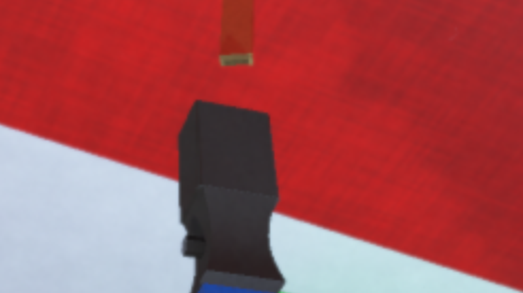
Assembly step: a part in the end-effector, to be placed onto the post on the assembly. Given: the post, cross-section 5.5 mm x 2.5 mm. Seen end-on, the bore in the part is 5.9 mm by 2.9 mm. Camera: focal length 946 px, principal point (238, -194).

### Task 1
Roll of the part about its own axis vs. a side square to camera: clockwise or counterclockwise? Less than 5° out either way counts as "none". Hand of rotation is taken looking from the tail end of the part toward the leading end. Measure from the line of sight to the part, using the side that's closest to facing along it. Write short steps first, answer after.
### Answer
Across its leading end, its midline runs from (185, 117) to (260, 130)
Square to the camera, that would run from (183, 127) to (262, 120)
So it's rolled about 22° clockwise
Answer: clockwise
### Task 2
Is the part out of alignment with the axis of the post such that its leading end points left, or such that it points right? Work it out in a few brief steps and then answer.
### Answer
Leading end at (223, 124)
20 mm back along its center line: (231, 245)
If it were straight, that would be at (217, 241)
The difference has a component of 14.2 px right
At about 7.48 px/mm, that's 14.2 / 7.48 = 1.9 mm
Its tail end leans asin(1.9 / 20) = 5° that way, so its leading end points left
Answer: left
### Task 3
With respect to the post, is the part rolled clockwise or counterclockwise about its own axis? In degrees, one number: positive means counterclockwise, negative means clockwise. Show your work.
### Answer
Across its leading end, its midline runs from (185, 117) to (260, 130)
Matched to the post, that would run from (184, 129) to (262, 119)
So it's rolled about 26° clockwise
Answer: -26
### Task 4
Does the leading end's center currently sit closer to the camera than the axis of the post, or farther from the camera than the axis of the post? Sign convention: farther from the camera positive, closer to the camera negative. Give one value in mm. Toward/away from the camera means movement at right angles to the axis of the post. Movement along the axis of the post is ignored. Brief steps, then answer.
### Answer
Leading end at (223, 124), post at (236, 62)
Gap along the axis ≈ 16.4 mm
Pushed straight on, it lands at (227, 47)
Its miss has a component of 14.9 px closer to the camera
Scale that way ≈ 4.4 px/mm
Offset = 14.9 / 4.4 = 3.4 mm
Answer: -3.4
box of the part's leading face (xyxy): [176, 97, 270, 149]
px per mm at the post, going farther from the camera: 4.4
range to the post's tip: 16.5 cm
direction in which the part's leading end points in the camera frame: [-0.07, -0.53, 0.84]
